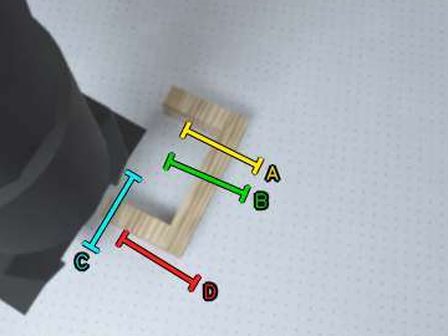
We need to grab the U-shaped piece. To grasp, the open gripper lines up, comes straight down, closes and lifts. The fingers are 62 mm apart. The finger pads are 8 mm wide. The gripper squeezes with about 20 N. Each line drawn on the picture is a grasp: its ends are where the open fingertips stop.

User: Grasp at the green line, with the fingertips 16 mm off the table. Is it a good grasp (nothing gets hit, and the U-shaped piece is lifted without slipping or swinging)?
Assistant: Yes
